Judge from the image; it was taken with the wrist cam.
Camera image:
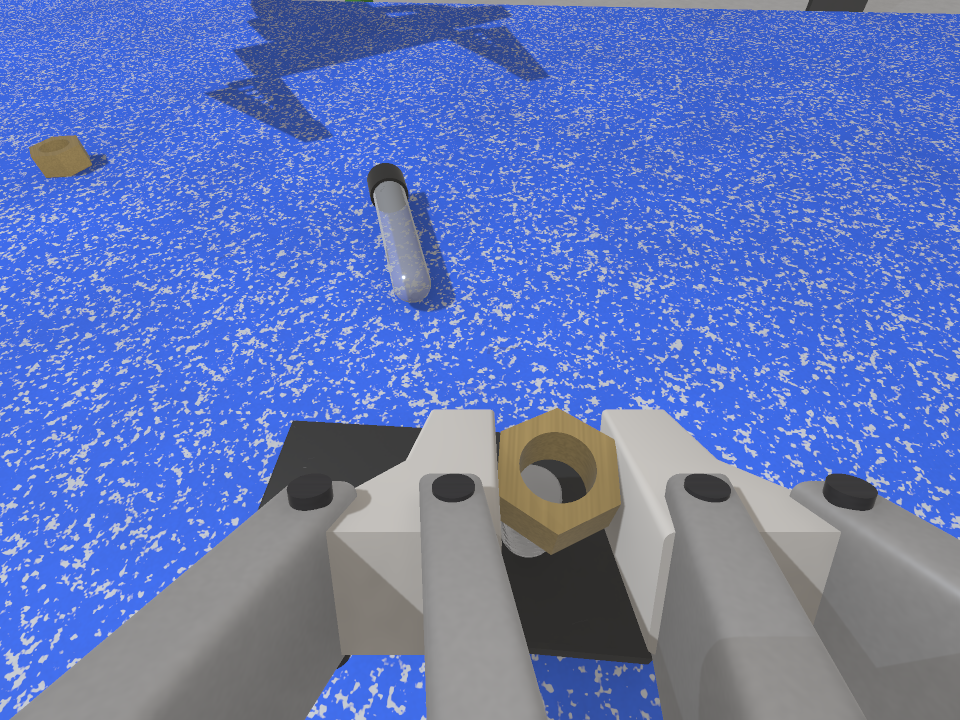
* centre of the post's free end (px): (531, 491)
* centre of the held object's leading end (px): (551, 491)
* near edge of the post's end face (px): (527, 519)
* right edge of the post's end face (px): (562, 496)
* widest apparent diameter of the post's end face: 62 px
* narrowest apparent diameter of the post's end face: 56 px
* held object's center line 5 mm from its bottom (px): (554, 477)
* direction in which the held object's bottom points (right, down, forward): [0.00, 0.61, 0.79]
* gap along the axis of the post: 4 mm
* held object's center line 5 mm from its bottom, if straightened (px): (553, 475)
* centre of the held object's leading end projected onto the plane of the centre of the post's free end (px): (549, 503)
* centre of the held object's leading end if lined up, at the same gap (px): (532, 478)
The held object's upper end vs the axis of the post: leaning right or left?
right
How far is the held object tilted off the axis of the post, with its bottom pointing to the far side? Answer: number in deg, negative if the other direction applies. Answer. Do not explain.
3
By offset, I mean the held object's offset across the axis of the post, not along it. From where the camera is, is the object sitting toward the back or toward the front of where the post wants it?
front
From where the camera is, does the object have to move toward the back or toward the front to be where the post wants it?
back
